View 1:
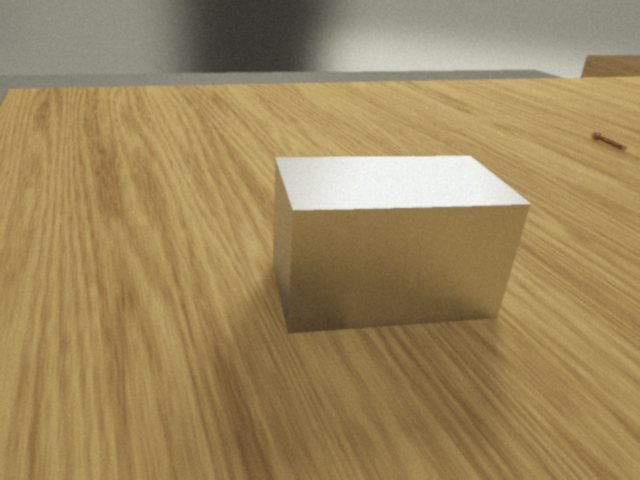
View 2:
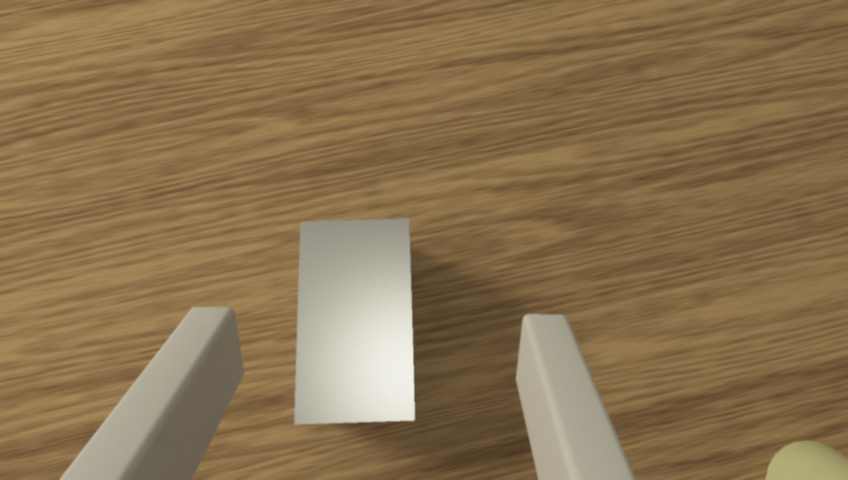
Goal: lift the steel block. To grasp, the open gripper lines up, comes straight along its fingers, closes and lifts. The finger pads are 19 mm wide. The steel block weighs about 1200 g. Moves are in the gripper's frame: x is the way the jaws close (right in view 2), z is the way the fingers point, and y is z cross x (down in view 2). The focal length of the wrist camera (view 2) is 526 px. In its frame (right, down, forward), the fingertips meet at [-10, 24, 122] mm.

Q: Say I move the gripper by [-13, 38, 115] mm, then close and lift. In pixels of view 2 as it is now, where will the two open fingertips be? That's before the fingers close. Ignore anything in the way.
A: [306, 260] and [445, 263]

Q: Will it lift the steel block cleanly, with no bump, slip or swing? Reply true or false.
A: true
